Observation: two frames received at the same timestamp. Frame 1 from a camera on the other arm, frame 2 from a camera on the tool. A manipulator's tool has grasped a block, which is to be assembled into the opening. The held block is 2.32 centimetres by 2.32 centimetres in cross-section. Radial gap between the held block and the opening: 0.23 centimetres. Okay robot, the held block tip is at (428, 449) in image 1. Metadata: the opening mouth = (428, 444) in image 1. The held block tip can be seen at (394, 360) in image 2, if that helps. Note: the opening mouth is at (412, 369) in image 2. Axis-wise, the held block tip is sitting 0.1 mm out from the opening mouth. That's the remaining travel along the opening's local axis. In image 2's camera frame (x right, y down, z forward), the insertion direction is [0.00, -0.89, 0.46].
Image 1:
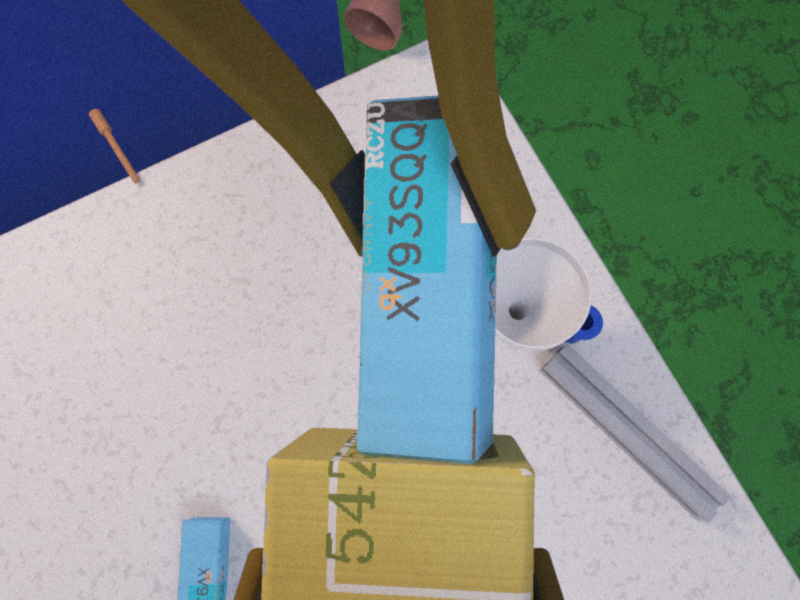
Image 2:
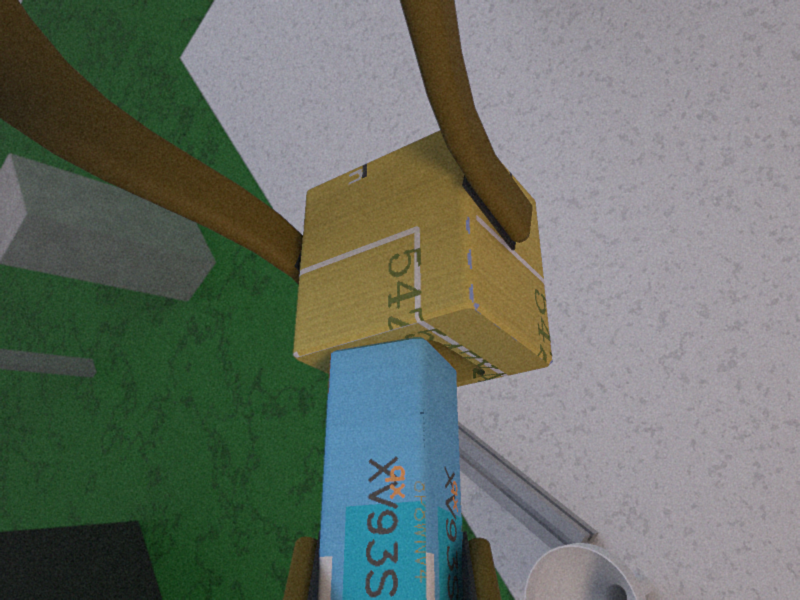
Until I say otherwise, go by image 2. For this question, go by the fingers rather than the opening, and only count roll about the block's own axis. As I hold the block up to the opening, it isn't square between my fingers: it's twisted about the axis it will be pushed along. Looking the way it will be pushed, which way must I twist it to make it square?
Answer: Clockwise
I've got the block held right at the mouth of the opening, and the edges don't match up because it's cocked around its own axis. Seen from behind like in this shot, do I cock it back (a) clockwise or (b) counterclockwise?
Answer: b
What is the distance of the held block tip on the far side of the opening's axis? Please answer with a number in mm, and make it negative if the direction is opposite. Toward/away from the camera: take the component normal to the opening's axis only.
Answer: -5.9
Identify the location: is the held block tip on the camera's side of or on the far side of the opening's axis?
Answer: Camera's side
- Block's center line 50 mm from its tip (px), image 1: (434, 200)
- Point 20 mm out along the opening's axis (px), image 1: (430, 348)
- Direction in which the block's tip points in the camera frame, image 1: [-0.03, 1.00, -0.04]
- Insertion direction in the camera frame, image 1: [-0.03, 1.00, -0.04]
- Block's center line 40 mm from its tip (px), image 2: (393, 543)
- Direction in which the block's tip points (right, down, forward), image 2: [0.00, -0.89, 0.46]
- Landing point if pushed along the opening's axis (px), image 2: (394, 360)
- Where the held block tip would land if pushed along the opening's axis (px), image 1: (428, 450)
